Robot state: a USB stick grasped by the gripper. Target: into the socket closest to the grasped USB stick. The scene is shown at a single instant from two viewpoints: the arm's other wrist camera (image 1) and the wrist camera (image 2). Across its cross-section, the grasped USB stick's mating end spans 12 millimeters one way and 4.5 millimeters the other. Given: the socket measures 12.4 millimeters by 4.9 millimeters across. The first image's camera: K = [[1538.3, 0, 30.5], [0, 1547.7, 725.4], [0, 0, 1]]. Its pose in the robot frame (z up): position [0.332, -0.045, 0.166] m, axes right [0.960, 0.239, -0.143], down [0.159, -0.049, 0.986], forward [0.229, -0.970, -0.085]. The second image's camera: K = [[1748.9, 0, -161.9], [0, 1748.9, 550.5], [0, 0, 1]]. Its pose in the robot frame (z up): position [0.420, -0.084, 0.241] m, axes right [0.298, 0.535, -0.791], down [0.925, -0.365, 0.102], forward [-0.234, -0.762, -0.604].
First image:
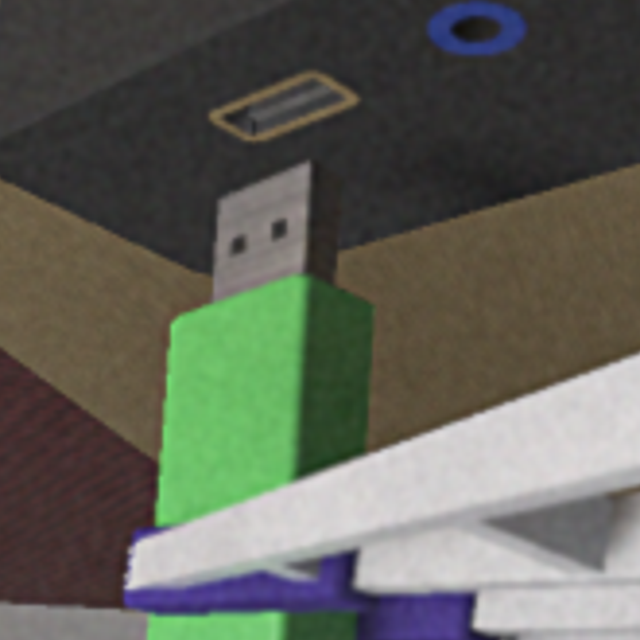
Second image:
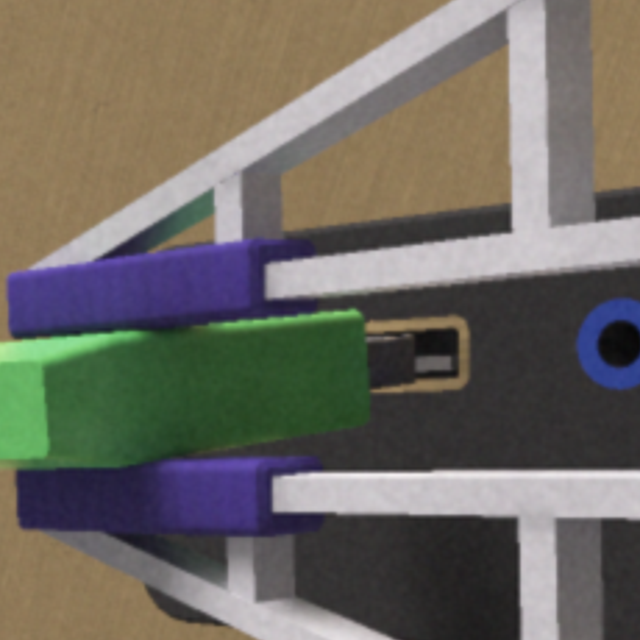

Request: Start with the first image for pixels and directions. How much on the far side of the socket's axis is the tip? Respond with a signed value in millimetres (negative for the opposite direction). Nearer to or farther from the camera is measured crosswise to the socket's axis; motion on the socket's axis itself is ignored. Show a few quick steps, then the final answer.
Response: The first image: tip at (279, 186), socket at (282, 108)
The second image: tip at (360, 363), socket at (402, 355)
Let g be the gap along the axis, d the offset away from the first image's camera, and s the offset to the right in the first image
s ≈ 0.8 mm
In the first image it looks 6.8 mm out along the axis: 0.89 g + 0.46 d = 6.8
In the second image it looks 0.4 mm across the axis (down is positive): 0.69 d + 0.73 s = 0.4
Solving: g = 7.8 mm, d = -0.3 mm
Final answer: -0.3

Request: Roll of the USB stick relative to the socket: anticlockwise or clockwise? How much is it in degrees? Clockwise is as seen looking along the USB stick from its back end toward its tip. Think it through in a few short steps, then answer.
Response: Across its tip, its midline runs from (263, 178) to (296, 194)
Matched to the socket, that would run from (263, 178) to (295, 194)
So it's rolled about 1° anticlockwise
Final answer: Anticlockwise, 1°

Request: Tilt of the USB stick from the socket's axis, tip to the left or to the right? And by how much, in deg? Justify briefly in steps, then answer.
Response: Tip at (279, 186)
30 mm back along its center line: (257, 499)
If it were straight, that would be at (238, 498)
The difference has a component of 19.8 px to the right
At about 10.88 px/mm, that's 19.8 / 10.88 = 1.8 mm
Its back end leans asin(1.8 / 30) = 3° that way, so its tip points to the left
Final answer: Left, 3°
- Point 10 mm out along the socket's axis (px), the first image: (268, 209)
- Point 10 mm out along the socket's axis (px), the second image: (339, 359)
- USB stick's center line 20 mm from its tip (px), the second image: (230, 379)
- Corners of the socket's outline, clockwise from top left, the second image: (348, 334), (458, 326), (459, 378), (350, 383)
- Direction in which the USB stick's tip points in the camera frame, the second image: [0.76, -0.14, 0.64]
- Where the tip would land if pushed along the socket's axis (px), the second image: (408, 360)
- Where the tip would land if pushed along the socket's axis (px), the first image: (290, 108)
